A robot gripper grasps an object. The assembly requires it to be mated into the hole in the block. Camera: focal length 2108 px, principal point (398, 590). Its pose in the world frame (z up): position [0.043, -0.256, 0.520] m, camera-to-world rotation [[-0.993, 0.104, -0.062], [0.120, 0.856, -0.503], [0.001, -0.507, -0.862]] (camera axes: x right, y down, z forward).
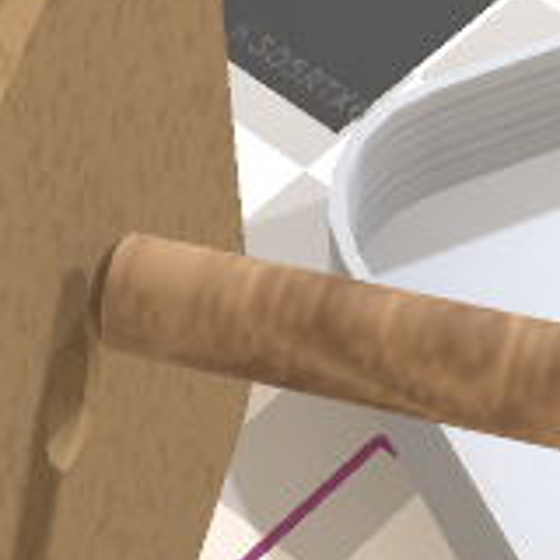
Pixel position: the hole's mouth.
(74, 393)
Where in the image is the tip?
(104, 287)
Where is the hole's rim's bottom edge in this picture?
(61, 463)
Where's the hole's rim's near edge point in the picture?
(53, 391)
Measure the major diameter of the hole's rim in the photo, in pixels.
142 px
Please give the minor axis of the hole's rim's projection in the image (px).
40 px
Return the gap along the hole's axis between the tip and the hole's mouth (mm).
1.7 mm
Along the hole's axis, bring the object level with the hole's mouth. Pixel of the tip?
(77, 282)
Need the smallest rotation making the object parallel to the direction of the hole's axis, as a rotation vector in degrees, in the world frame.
[0, 0, 2]
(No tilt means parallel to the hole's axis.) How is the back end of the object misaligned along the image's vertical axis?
Tilted down
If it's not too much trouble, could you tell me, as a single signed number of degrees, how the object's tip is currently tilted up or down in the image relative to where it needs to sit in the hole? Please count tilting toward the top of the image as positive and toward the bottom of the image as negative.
+2°
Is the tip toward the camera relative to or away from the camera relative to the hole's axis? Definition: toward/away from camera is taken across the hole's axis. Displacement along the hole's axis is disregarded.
Toward
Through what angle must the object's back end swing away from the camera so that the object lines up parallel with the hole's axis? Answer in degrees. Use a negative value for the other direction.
1
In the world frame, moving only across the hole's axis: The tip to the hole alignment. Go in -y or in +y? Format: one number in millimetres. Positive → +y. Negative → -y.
3.3
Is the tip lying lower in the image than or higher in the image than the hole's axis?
Higher
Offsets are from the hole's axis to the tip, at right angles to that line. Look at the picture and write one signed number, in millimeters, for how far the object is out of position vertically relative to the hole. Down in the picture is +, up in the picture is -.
-6.6 mm
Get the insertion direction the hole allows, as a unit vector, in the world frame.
[0.94, -0.34, 0.00]
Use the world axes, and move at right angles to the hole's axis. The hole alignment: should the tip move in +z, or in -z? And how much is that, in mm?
-z, 6.5 mm
